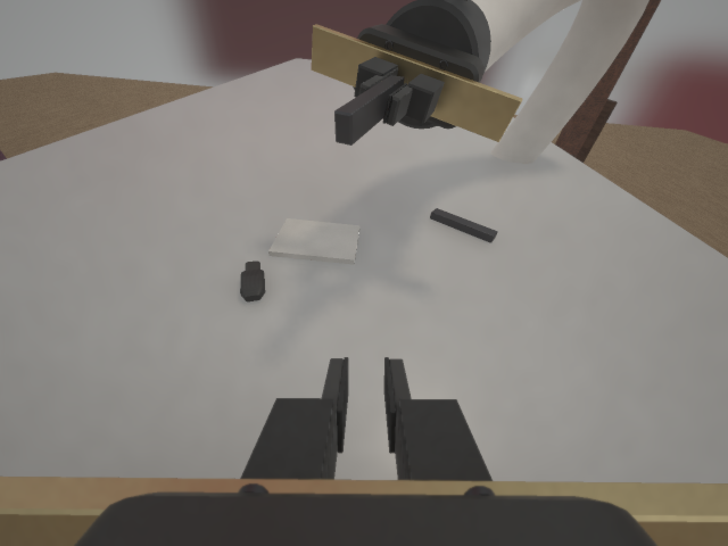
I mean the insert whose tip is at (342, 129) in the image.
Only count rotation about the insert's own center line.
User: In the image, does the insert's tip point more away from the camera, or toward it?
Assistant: Toward

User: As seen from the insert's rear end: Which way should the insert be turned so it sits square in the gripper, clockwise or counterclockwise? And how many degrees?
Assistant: Counterclockwise, 10°
